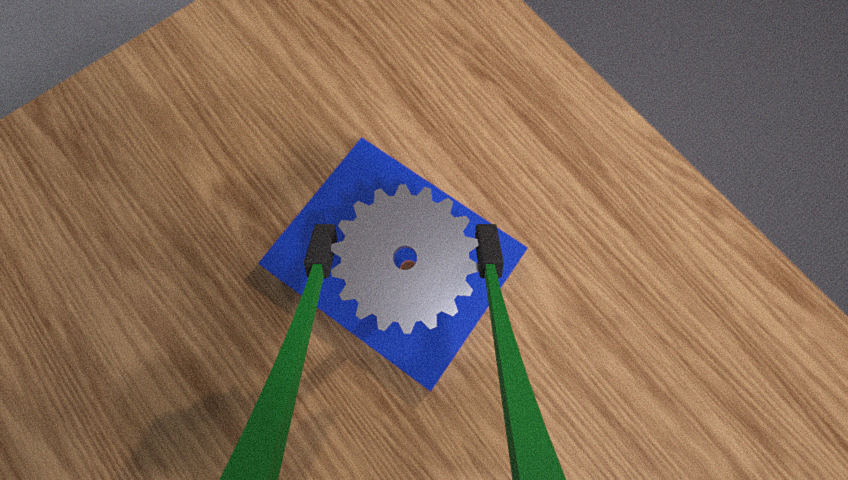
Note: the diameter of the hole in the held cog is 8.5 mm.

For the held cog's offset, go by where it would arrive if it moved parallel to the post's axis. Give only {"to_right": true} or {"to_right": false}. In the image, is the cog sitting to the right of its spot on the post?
{"to_right": false}
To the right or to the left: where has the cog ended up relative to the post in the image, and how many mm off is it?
To the left, 0.7 mm
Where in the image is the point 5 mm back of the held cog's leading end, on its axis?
[405, 258]
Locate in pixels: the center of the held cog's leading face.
[405, 259]
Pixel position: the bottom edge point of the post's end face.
[408, 275]
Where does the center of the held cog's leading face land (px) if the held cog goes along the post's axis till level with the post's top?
[407, 268]
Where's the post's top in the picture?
[408, 268]
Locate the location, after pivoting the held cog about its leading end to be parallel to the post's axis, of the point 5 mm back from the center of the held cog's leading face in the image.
[405, 256]
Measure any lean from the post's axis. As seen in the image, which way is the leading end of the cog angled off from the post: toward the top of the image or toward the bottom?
top
